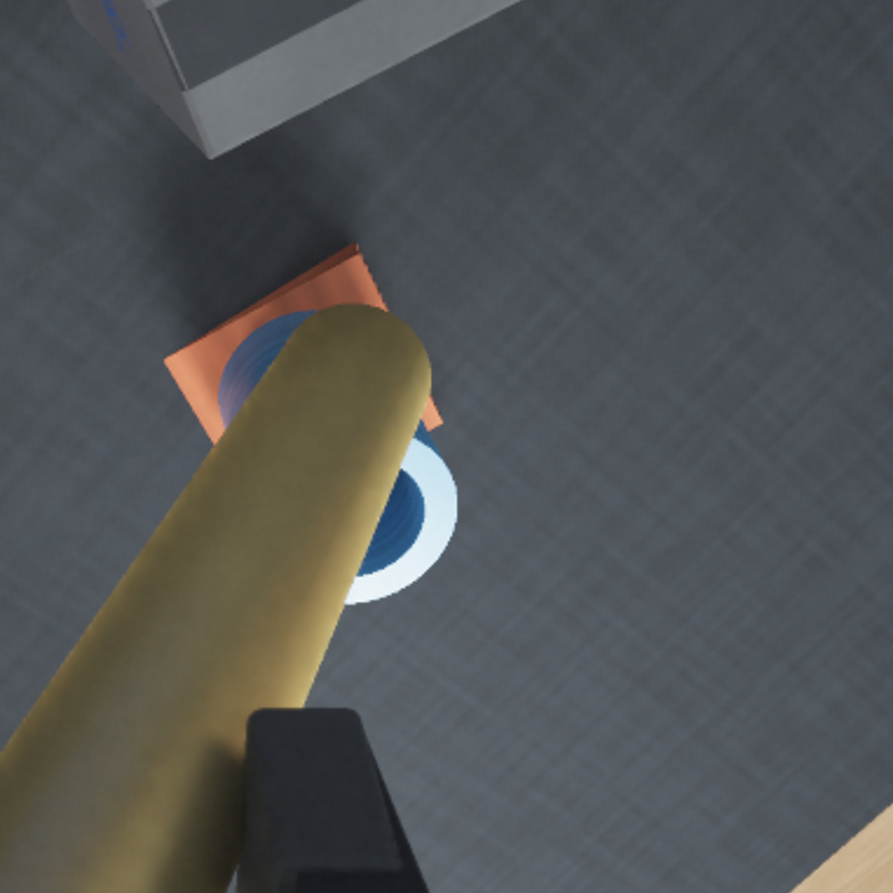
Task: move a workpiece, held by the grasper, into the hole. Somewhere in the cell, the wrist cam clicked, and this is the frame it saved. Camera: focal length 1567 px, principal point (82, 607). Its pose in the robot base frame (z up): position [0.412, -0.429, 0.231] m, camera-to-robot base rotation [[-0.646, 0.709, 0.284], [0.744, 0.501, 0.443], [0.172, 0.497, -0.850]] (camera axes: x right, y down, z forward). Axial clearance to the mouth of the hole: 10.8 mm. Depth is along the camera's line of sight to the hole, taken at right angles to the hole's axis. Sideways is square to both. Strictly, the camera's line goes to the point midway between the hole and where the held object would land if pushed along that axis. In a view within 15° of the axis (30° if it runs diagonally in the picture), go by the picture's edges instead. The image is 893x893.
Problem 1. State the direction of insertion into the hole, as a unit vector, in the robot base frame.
[-0.12, 0.04, -0.99]
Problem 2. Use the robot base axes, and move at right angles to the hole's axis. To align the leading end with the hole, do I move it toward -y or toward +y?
+y
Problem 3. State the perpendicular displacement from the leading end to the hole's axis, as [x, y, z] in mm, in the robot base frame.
[17.0, 22.1, -1.2]
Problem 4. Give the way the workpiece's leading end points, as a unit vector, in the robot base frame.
[-0.29, 0.38, -0.88]
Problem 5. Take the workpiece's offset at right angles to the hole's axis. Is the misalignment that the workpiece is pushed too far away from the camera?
No
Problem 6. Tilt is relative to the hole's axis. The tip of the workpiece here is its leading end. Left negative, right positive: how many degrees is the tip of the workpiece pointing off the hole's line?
17°
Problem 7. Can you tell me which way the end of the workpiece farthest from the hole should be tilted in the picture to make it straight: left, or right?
Right
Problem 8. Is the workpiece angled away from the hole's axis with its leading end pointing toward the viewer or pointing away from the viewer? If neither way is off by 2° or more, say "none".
away
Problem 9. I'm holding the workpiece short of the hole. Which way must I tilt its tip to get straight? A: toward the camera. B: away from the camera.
A
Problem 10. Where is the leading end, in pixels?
(354, 377)
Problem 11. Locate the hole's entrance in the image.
(356, 519)
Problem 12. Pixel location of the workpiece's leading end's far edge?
(376, 446)
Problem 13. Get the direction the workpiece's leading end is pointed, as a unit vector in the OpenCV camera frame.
[0.32, -0.45, 0.83]
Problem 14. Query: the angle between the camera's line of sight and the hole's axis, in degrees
34
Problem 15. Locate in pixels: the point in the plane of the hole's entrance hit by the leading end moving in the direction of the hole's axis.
(337, 341)
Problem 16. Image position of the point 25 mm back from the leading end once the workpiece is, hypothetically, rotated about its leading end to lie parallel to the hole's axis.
(399, 474)
